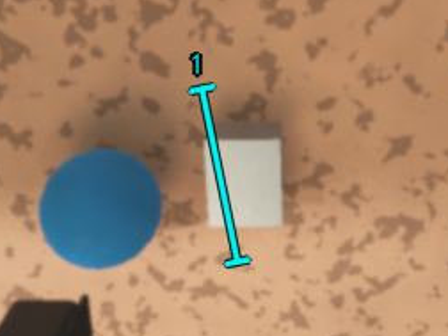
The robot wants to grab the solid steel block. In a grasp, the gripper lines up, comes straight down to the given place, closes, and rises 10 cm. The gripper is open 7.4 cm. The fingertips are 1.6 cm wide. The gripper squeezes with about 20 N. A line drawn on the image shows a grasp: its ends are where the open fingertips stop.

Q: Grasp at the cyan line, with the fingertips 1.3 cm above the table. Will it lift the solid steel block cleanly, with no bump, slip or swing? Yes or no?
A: Yes
